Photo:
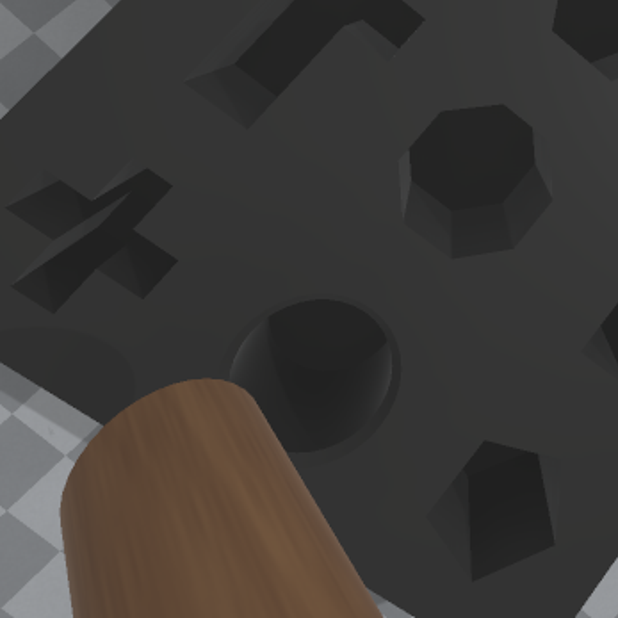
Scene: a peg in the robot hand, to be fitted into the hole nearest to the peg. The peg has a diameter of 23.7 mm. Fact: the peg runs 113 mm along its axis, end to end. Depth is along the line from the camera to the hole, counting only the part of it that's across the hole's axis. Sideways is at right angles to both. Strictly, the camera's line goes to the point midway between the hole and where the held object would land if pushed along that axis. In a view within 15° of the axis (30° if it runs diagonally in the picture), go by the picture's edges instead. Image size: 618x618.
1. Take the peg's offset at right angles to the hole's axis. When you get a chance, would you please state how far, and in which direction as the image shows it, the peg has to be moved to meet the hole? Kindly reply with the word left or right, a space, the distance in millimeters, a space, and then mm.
right 13.9 mm
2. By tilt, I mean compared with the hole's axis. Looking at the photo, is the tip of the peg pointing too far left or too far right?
It's pointing too far left.
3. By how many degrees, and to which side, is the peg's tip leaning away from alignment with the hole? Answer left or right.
27 degrees, left
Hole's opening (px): [310, 380]
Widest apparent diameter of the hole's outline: 173 px
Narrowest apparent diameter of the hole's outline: 146 px
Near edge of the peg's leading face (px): [207, 378]
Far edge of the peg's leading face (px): [130, 564]
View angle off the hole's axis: 28°
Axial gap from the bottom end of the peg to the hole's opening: 2.80 cm
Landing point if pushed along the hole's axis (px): [230, 364]
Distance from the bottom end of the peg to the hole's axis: 1.39 cm
